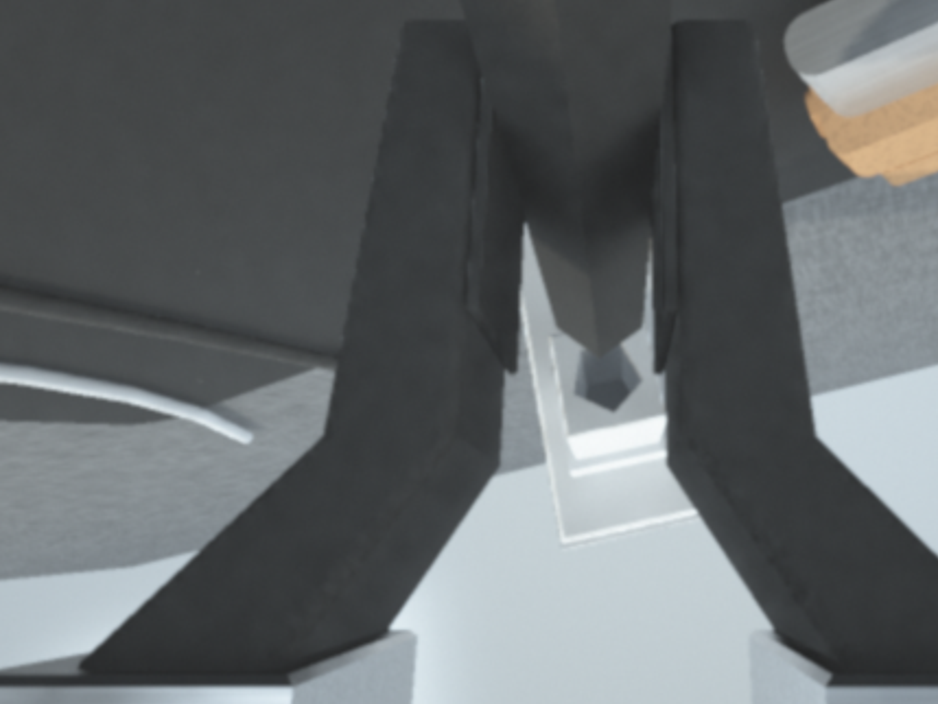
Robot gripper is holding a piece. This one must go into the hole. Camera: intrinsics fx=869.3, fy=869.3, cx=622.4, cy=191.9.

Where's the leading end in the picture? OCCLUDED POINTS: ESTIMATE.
(599, 313)

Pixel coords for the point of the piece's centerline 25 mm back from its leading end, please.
(594, 256)

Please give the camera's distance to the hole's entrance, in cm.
15.3 cm

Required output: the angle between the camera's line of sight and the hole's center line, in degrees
10.6

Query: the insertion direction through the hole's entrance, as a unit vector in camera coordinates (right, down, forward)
[0.00, 0.38, 0.92]

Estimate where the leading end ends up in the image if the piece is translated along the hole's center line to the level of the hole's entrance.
(604, 363)

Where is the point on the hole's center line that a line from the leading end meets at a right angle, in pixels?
(602, 328)

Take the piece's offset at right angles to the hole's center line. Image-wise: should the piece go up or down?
Down

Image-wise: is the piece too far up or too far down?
Too far up

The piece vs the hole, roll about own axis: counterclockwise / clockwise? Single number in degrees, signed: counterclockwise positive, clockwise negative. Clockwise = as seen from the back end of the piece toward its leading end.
-11.8

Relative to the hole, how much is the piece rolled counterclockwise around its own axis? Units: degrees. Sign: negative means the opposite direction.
-11.8

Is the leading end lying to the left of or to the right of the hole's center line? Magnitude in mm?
0 mm
